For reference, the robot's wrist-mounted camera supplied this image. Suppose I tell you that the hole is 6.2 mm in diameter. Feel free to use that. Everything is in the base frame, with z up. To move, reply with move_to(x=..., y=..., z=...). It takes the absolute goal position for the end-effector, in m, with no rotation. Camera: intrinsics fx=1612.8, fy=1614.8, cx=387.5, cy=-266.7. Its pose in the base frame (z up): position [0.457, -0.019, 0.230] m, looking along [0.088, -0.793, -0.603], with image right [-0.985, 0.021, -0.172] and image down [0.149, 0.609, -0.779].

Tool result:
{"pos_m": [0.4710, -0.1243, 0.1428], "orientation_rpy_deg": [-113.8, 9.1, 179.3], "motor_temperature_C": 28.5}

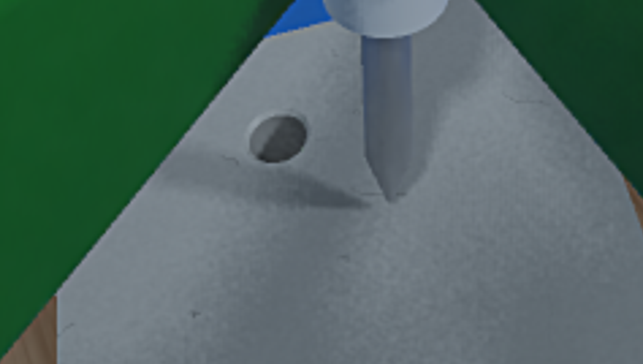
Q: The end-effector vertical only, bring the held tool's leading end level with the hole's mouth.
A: move_to(x=0.4710, y=-0.1243, z=0.1411)
